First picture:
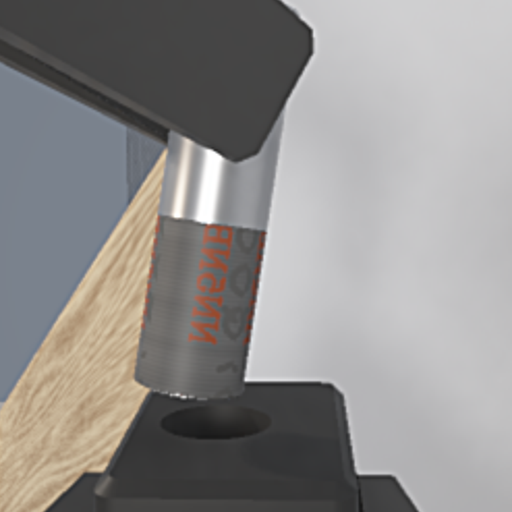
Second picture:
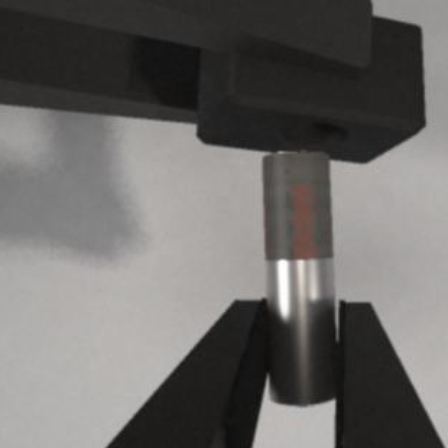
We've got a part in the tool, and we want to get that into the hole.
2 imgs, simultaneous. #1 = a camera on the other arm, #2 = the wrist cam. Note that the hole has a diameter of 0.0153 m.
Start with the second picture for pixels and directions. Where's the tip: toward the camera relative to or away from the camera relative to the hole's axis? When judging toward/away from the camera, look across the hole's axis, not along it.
Toward
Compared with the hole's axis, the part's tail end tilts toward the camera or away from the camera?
Away
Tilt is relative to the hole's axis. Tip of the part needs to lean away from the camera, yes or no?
Yes
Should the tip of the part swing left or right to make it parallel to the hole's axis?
Right
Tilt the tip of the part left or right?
Right
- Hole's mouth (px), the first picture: [216, 421]
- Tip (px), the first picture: [188, 387]
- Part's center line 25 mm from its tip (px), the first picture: [216, 197]
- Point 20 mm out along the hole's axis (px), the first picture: [215, 277]
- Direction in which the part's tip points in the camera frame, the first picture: [-0.15, 0.99, 0.05]
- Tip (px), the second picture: [295, 155]
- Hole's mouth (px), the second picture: [315, 134]
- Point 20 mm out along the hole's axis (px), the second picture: [314, 223]
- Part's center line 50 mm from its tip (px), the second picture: [304, 398]
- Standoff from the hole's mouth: 0.64 cm
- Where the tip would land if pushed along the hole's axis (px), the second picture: [296, 126]
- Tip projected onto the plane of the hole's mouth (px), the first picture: [188, 434]
